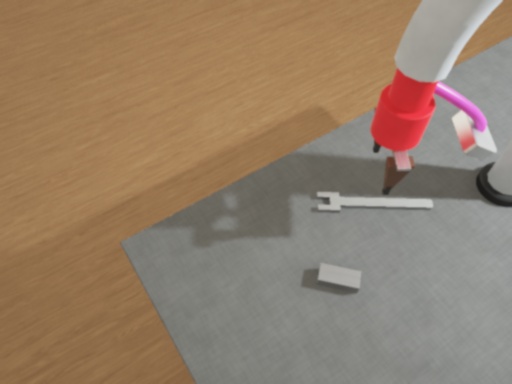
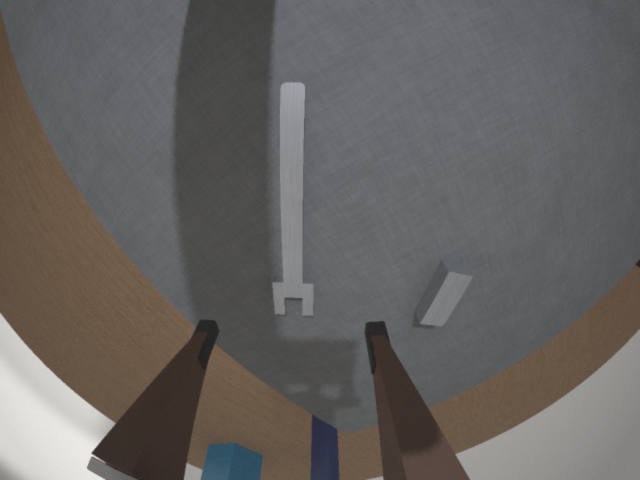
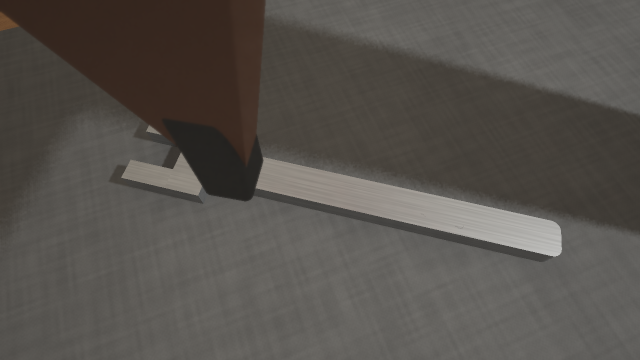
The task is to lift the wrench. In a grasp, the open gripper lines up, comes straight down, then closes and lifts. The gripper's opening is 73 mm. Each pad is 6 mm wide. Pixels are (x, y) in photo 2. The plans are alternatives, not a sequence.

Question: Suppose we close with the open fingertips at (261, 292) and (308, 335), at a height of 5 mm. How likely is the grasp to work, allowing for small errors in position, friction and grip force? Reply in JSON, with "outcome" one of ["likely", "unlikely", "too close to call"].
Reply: {"outcome": "unlikely"}

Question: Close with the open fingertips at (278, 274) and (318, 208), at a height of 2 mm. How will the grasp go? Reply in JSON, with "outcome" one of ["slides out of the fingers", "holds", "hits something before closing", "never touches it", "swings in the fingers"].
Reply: {"outcome": "hits something before closing"}

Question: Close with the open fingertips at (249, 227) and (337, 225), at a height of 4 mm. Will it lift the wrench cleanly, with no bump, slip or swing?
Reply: Yes.

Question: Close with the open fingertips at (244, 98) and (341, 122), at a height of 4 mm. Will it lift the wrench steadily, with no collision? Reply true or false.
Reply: false

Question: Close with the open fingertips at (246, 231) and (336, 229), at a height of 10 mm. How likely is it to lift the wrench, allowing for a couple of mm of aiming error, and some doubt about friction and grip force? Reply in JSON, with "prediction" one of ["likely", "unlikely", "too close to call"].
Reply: {"prediction": "too close to call"}
